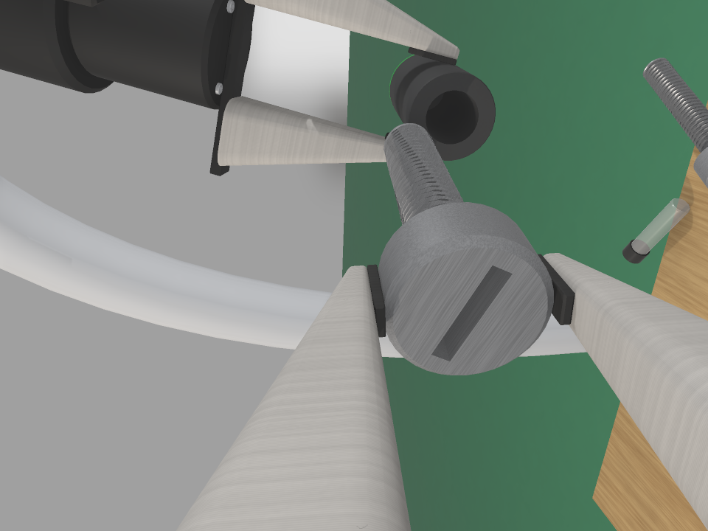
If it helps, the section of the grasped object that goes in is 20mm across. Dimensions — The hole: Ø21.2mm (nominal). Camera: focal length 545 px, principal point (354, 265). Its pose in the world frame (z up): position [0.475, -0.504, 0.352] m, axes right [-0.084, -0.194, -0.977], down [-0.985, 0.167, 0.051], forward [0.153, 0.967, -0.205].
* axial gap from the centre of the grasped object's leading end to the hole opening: 1 mm
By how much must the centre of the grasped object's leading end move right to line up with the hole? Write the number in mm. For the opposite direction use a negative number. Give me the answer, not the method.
+17
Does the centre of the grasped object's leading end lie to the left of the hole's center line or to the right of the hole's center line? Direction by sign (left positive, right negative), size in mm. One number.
+17
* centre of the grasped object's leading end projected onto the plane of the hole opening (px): (407, 145)
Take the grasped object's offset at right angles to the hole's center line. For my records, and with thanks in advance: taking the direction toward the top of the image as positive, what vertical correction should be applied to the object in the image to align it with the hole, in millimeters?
+11 mm
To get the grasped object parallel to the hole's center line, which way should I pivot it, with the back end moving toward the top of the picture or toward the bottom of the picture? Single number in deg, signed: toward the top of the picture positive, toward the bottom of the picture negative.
+3.6
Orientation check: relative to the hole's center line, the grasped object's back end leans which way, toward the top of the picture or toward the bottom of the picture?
down
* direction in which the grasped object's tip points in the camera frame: [-0.03, -0.51, 0.86]
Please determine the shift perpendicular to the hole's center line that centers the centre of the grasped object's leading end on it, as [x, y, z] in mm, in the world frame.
[7.9, -9.1, -16.7]
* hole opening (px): (452, 117)
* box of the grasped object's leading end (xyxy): [385, 124, 429, 167]
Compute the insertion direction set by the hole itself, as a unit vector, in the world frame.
[0.58, 0.80, -0.16]
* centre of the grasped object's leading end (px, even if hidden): (407, 146)
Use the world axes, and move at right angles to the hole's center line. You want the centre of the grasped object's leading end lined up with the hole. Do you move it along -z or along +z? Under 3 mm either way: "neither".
-z
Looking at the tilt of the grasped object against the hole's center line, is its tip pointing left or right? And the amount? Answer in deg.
right, 1.0 deg
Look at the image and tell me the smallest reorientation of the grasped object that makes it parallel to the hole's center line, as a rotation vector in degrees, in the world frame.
[1, 0, 4]
